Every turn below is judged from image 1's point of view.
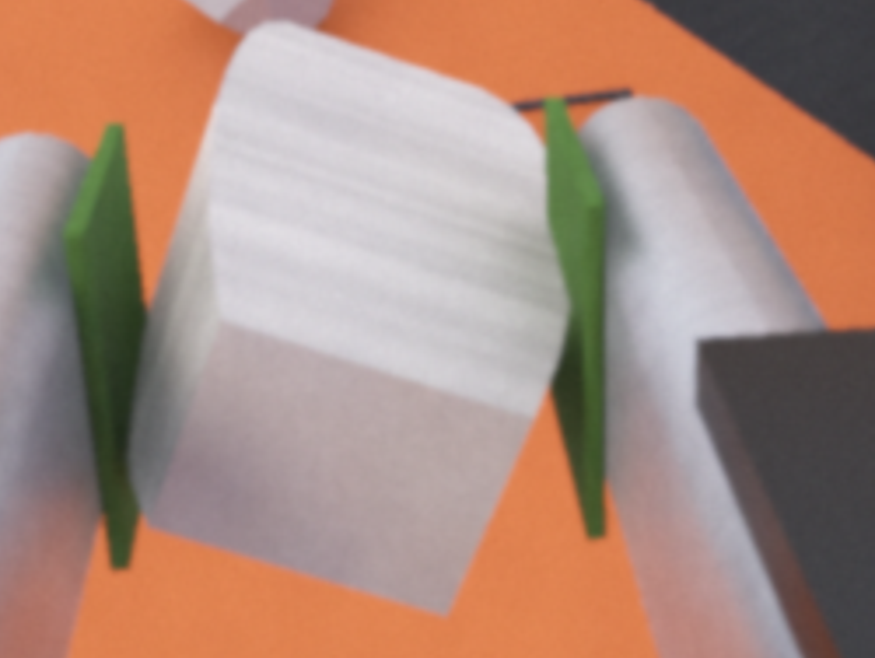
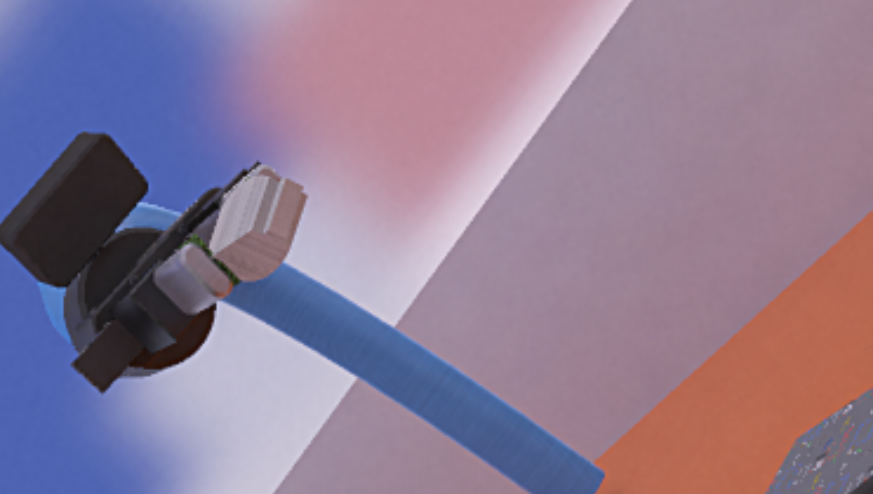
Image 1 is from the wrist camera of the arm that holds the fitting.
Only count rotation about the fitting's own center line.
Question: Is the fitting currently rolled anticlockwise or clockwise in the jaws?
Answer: Clockwise
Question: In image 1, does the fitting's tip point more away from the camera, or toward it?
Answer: Away
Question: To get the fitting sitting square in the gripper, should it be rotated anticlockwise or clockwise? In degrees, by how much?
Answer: 23° anticlockwise
